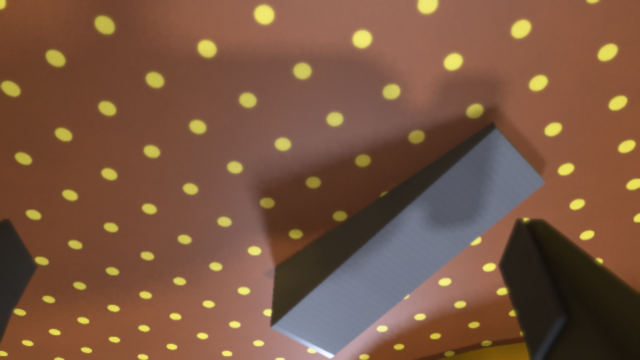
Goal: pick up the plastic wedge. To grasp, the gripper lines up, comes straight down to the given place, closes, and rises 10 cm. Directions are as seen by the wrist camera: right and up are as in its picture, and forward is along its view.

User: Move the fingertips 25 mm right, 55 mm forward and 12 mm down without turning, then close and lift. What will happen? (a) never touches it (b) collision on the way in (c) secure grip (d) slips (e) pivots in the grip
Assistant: c

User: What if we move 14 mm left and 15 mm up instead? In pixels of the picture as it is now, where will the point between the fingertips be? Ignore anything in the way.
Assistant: (197, 166)
